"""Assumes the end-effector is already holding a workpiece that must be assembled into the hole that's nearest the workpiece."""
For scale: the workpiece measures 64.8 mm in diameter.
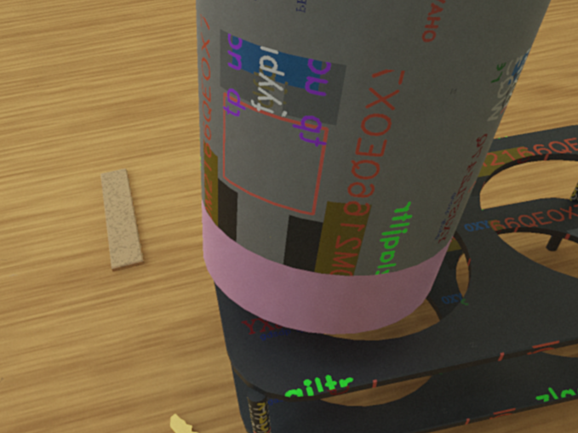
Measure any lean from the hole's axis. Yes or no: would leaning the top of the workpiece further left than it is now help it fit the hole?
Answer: yes

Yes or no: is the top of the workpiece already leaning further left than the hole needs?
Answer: no

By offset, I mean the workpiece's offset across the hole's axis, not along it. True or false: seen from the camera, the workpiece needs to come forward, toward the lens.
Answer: False

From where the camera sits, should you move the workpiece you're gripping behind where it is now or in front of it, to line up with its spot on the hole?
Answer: Behind

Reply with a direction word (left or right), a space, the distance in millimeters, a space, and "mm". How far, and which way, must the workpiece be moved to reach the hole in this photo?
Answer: right 12 mm

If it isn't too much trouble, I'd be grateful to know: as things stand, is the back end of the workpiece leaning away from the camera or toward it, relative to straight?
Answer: Away

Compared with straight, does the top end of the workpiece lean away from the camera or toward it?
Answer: away

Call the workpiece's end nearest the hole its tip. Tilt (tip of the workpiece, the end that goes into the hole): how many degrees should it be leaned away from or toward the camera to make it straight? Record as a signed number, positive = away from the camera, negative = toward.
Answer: 5°
